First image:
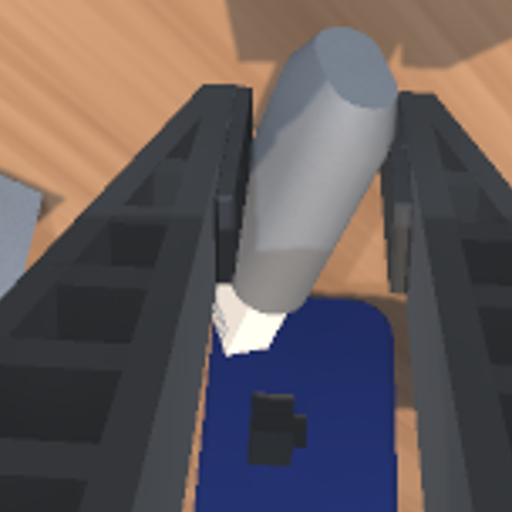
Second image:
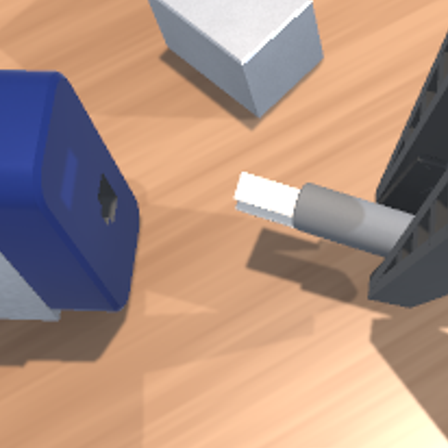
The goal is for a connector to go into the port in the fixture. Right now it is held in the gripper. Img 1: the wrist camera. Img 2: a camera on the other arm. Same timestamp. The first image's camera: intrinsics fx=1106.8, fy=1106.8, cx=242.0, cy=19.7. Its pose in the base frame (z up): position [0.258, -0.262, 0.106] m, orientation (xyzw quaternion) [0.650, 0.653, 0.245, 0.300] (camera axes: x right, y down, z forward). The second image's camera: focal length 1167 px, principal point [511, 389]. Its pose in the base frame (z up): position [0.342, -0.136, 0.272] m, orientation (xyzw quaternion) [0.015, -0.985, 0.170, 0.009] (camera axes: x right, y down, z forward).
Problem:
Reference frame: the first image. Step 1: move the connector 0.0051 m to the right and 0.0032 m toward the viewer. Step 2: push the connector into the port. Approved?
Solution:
Not yet. Swing the connector's tail end 16.1 degrees to the left, pivoting on its tip. Twist it 22.4 degrees clockwise, as seen from its tail end. Then make that move, and slide it straight in.
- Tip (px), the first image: [234, 316]
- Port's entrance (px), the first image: [271, 428]
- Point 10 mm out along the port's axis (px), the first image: [270, 401]
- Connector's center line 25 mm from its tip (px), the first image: [281, 220]
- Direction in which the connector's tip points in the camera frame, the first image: [-0.25, 0.69, 0.68]
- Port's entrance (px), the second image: [107, 198]
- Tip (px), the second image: [244, 188]
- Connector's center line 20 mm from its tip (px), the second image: [323, 212]
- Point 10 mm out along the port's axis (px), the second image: [150, 199]
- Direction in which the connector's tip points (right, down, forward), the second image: [-0.95, -0.30, 0.05]
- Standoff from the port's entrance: 0.0311 m
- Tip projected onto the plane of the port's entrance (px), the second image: [114, 183]
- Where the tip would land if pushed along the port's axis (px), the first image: [240, 411]
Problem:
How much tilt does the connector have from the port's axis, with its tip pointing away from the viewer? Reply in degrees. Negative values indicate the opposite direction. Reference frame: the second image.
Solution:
5.9
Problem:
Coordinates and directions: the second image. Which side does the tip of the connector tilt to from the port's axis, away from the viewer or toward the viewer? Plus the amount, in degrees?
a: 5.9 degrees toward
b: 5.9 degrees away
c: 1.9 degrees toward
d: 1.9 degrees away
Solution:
b
